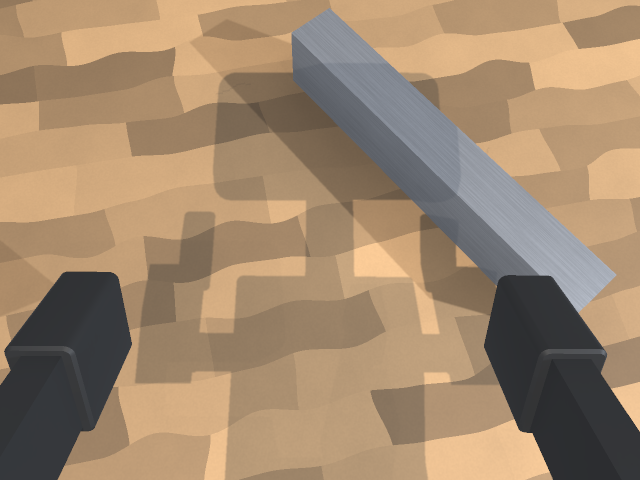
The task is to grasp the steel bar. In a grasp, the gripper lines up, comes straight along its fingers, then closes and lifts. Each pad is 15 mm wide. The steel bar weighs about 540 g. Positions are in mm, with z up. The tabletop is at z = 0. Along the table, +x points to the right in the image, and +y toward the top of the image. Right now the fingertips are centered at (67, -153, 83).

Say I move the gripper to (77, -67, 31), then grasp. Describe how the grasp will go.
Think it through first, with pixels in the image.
Open fingertips: (239, 95) and (441, 98)
Their height above the table: 31 mm
Way in: a finger hits the steel bar at (445, 128).
Answer: A finger hits the steel bar on the way in.

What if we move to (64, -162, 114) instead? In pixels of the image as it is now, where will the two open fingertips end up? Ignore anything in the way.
(13, 322) and (552, 326)

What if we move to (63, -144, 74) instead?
(128, 276) and (453, 279)
